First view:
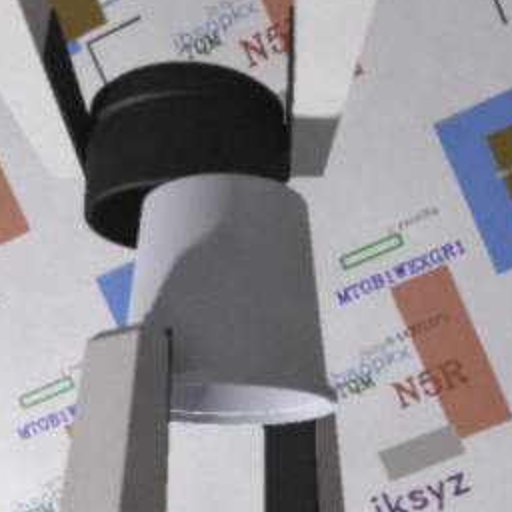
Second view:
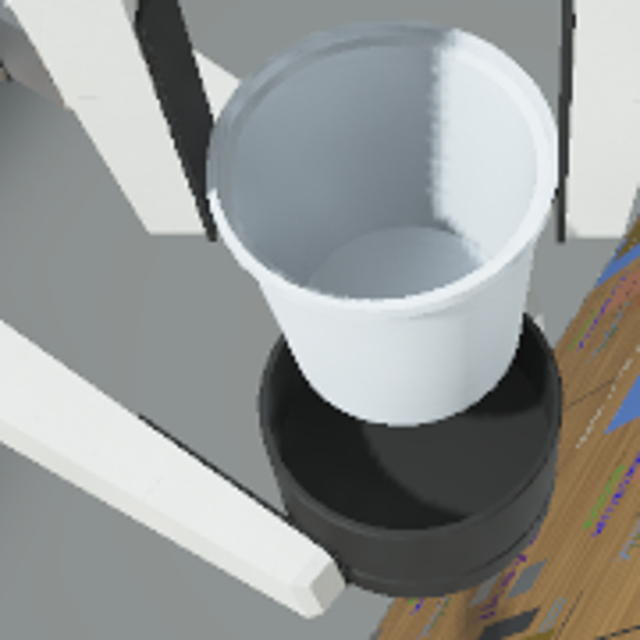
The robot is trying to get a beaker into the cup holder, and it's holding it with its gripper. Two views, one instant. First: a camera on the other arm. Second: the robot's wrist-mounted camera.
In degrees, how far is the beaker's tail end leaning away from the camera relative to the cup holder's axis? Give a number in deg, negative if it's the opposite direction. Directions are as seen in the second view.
0
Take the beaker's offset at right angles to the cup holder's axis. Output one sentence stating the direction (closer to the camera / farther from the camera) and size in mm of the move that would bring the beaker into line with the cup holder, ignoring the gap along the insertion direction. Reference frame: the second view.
Move it 11.2 mm closer to the camera.
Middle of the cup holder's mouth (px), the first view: [186, 223]
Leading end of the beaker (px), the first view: [225, 210]
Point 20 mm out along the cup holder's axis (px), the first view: [184, 318]
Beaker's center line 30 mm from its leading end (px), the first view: [223, 362]
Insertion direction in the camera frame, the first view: [0.00, -0.95, 0.31]
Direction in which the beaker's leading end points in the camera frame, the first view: [0.01, -0.94, 0.33]
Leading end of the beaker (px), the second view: [405, 321]
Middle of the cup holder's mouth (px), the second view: [410, 395]
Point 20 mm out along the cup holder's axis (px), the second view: [403, 323]
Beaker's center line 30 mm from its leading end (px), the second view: [388, 196]
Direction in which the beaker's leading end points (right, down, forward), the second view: [0.03, 0.45, 0.89]
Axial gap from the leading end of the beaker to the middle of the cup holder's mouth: 0.5 mm
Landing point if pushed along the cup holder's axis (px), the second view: [405, 322]
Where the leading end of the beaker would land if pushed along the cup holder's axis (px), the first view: [225, 208]
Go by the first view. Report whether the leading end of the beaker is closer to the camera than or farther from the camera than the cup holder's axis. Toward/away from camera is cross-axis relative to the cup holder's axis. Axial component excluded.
Closer
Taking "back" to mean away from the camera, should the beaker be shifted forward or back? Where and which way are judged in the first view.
back
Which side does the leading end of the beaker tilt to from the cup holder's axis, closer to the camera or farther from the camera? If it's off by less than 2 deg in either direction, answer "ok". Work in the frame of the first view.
ok
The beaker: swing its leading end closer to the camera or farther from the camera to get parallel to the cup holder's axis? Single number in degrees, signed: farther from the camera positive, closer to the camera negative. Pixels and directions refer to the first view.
-1
